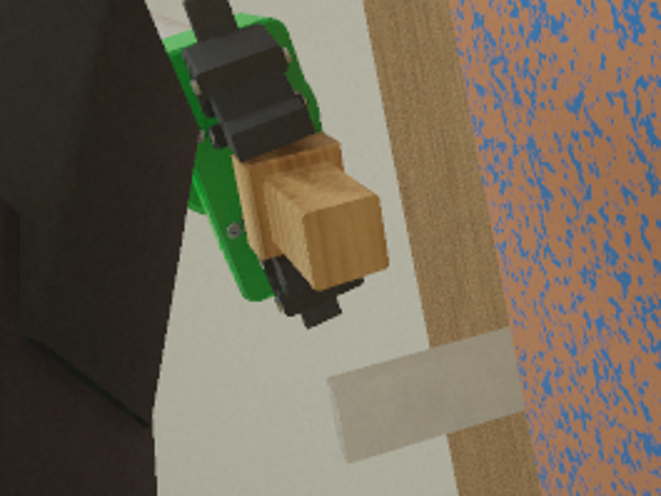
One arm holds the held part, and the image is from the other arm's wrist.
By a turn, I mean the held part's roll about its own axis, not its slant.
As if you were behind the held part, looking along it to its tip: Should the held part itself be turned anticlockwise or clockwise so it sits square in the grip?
clockwise
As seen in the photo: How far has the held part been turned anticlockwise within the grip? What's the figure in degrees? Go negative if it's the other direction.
-9
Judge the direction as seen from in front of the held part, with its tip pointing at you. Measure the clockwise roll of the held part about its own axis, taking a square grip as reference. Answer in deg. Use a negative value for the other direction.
+9
